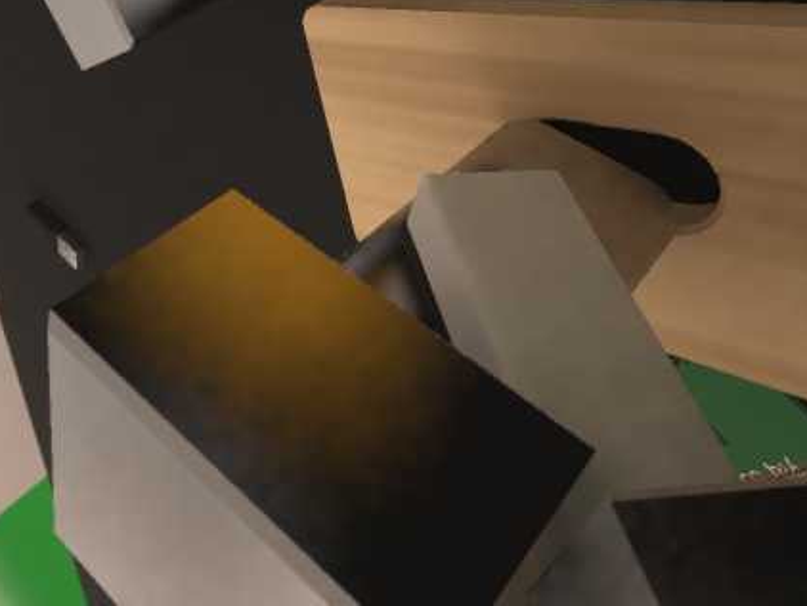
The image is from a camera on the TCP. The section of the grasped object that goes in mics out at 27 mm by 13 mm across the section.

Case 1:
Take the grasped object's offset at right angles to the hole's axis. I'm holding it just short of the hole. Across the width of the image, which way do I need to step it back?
To the right.
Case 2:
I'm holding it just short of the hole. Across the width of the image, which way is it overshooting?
To the left.
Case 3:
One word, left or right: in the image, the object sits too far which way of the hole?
left
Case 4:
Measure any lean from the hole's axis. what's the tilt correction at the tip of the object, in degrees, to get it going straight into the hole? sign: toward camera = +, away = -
+7°
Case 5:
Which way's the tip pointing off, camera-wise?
Away from the camera.
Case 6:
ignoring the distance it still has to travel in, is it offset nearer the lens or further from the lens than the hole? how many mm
further from the lens, 1.4 mm
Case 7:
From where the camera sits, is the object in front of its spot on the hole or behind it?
behind
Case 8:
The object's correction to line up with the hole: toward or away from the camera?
Toward
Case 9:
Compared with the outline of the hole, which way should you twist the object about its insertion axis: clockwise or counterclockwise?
Twist it counterclockwise.
